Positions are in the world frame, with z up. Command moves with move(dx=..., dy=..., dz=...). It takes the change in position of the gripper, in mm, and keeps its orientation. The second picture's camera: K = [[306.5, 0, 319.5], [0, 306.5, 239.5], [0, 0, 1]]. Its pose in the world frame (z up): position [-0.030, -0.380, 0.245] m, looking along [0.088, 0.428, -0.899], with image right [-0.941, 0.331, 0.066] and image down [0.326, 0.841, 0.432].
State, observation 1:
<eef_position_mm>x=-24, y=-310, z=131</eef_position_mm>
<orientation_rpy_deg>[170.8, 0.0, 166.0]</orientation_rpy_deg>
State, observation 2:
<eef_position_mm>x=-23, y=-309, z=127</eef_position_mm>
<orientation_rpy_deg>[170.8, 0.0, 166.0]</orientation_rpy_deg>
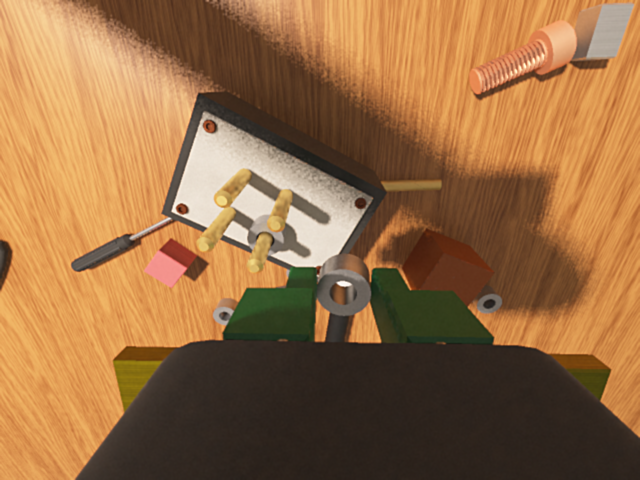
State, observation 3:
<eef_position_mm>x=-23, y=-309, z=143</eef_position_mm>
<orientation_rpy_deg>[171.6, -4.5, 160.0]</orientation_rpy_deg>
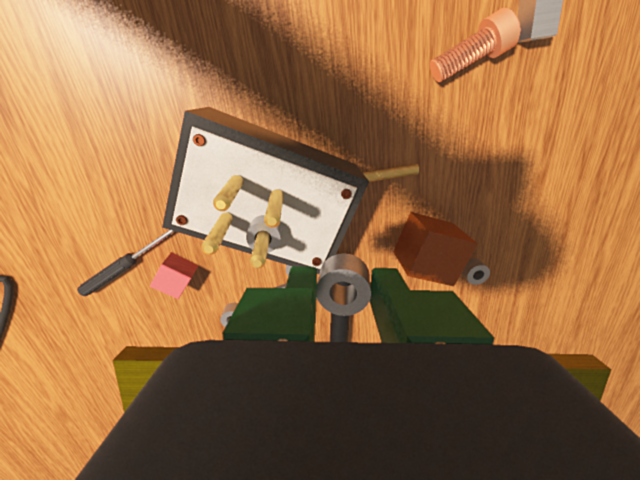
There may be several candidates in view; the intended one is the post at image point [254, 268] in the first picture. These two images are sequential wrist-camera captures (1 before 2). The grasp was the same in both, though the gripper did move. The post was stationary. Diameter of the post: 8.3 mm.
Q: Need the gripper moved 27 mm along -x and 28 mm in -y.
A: move(dx=-27, dy=-28, dz=0)
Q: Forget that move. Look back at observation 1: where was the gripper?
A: x=-24, y=-310, z=131
